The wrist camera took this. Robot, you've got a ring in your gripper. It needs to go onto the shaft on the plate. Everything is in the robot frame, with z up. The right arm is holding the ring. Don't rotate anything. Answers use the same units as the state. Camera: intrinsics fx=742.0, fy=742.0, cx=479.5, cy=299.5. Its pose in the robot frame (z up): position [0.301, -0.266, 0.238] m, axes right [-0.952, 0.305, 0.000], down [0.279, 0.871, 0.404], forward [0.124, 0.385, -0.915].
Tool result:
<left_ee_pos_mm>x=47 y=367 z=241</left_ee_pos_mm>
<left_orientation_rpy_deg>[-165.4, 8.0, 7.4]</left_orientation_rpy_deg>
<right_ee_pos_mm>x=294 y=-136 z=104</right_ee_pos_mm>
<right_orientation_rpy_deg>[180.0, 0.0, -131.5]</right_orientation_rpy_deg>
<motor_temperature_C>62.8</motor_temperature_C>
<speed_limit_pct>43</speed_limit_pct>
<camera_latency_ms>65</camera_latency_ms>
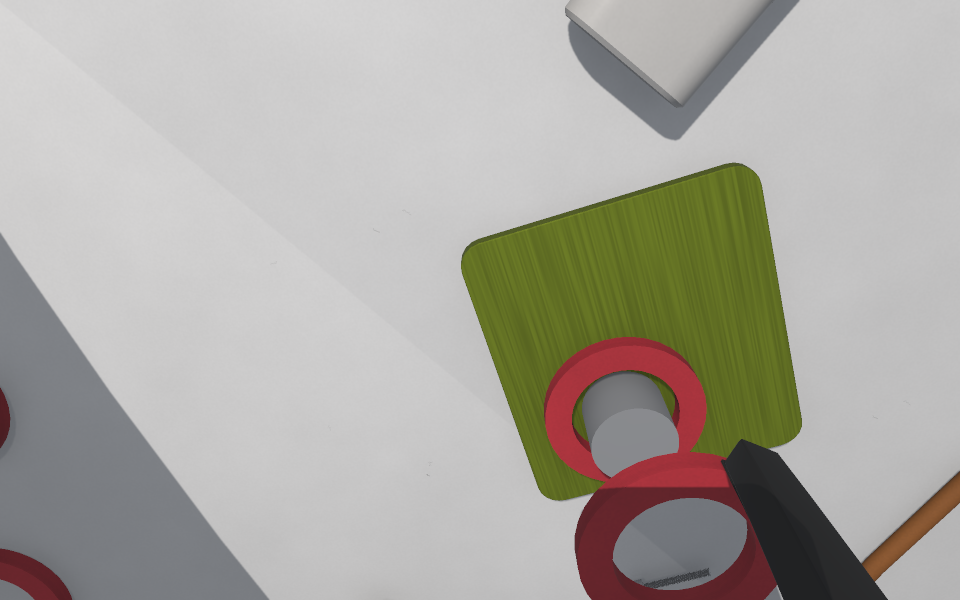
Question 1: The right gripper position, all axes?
x=294 y=-136 z=104
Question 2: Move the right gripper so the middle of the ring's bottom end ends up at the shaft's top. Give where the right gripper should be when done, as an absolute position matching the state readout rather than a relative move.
x=297 y=-136 z=65
